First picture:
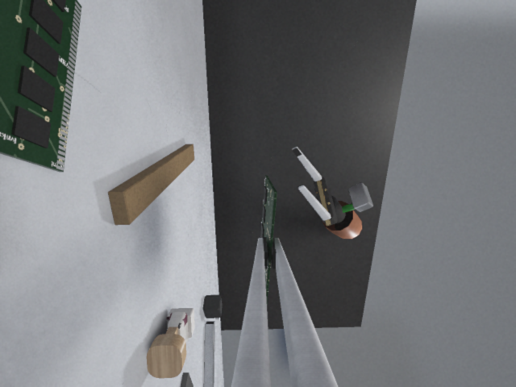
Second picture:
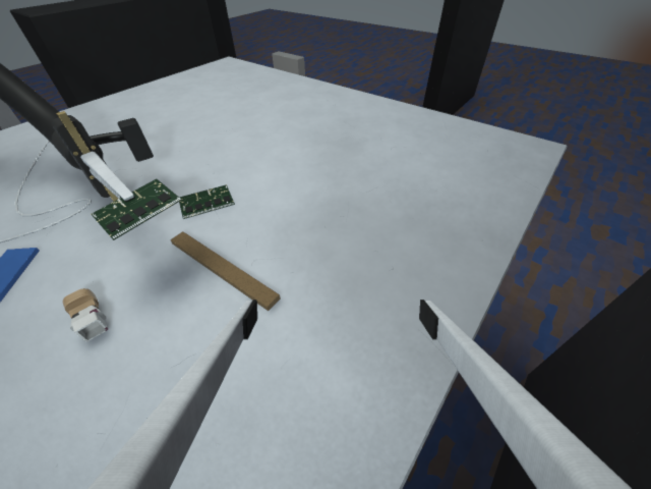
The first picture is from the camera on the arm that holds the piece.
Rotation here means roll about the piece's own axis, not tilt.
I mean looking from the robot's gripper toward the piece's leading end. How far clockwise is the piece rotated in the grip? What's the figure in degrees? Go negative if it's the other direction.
4.0
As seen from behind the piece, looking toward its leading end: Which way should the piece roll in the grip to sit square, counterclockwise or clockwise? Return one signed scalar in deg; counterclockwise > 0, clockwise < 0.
4.0
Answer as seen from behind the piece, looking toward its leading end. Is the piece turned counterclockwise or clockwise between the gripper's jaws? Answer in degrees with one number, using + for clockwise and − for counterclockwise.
4.0
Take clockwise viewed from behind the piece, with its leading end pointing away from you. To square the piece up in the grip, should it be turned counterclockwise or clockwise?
counterclockwise
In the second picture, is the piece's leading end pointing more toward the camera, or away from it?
toward
